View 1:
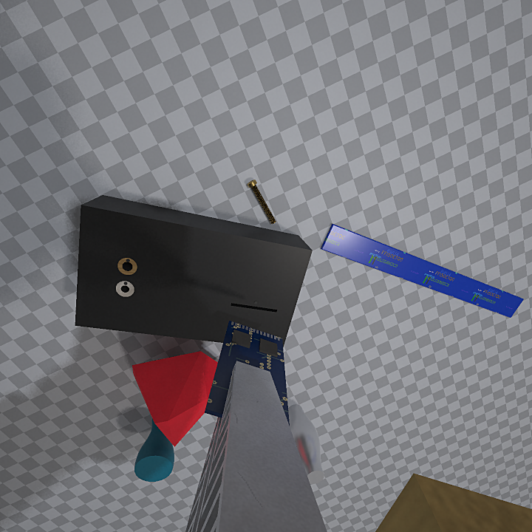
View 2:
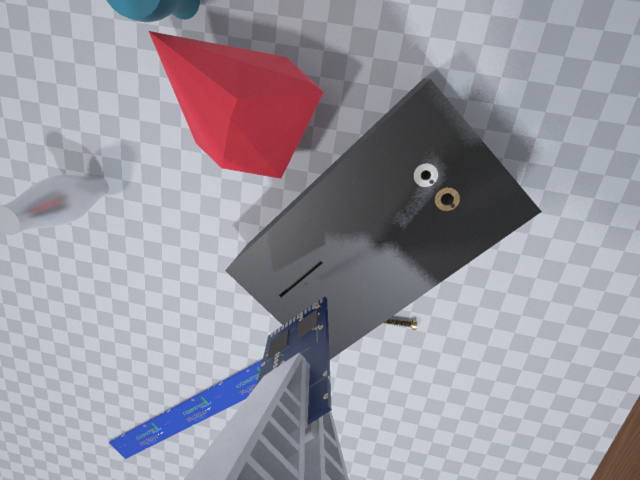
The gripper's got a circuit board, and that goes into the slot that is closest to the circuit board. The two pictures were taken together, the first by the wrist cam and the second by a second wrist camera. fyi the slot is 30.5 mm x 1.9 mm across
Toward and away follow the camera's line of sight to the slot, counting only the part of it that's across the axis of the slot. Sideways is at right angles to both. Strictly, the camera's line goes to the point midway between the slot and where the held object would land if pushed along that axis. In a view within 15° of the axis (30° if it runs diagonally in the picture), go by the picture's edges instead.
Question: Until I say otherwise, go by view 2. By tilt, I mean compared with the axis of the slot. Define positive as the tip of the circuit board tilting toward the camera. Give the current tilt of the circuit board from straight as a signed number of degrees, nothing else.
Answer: -8
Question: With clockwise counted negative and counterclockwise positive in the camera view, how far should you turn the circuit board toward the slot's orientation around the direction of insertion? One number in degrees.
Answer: +7°
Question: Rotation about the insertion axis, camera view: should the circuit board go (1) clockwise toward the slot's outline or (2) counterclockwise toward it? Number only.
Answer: 2
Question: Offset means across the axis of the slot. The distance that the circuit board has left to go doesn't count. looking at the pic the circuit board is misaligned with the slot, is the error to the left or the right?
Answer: to the right
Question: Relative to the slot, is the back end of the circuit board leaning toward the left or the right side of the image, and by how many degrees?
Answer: Toward the right side, 7 degrees
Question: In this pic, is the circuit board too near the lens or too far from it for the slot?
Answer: Too near
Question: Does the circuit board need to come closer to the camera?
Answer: No.
